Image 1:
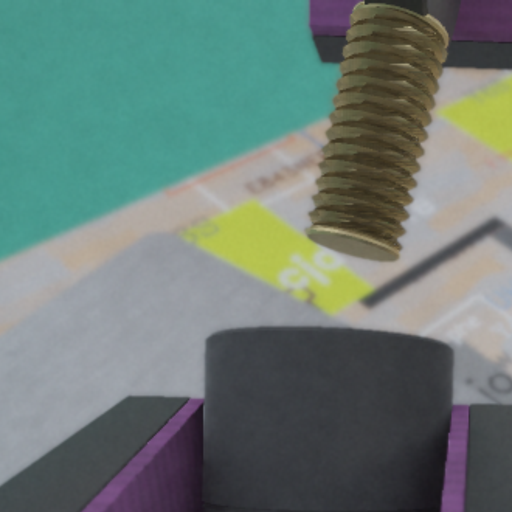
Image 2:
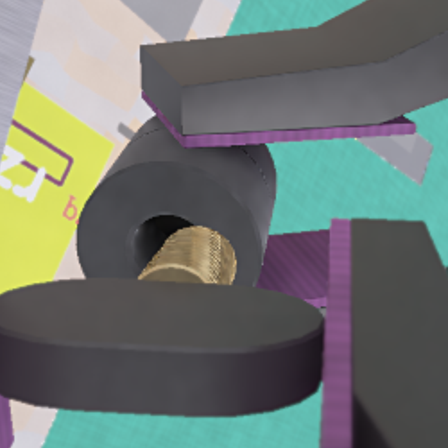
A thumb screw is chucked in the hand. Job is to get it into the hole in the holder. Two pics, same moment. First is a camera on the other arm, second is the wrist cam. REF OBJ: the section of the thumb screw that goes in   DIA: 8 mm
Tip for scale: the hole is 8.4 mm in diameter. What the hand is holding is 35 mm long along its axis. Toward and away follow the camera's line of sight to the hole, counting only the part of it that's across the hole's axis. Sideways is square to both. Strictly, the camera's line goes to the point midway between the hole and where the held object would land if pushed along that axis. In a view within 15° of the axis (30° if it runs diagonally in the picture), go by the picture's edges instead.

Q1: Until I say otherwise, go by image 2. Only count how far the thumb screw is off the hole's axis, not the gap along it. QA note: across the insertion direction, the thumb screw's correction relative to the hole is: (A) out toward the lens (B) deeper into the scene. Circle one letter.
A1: B
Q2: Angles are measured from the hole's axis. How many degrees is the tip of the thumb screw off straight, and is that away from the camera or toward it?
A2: 11°, away from the camera
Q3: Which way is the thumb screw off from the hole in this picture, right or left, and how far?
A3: Right, 3.3 mm
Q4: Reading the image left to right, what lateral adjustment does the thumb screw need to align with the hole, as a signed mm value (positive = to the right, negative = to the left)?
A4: -3.3 mm
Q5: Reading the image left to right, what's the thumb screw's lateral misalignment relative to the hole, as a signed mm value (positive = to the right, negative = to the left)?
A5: +3.3 mm
